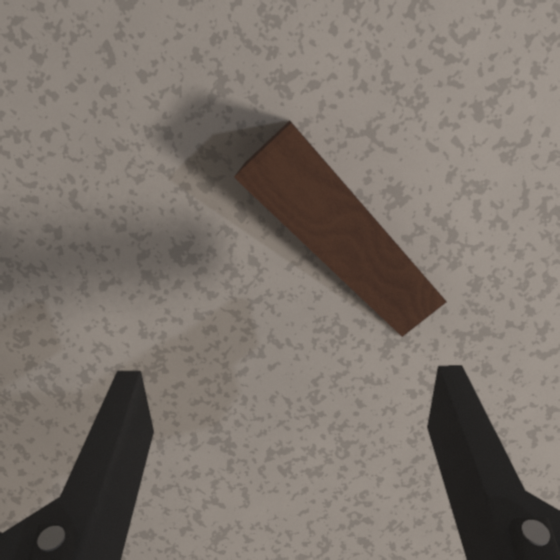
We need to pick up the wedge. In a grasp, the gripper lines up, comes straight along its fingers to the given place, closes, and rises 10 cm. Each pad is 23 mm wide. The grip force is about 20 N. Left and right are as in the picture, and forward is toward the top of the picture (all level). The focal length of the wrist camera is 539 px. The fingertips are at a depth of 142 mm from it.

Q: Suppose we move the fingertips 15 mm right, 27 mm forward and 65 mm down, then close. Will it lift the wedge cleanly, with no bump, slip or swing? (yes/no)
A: no

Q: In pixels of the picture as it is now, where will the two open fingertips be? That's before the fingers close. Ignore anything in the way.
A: [225, 243] and [431, 239]

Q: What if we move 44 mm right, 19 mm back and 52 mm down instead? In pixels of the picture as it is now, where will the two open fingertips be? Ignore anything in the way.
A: [304, 375] and [509, 372]

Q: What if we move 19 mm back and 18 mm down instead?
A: [166, 426] and [411, 422]
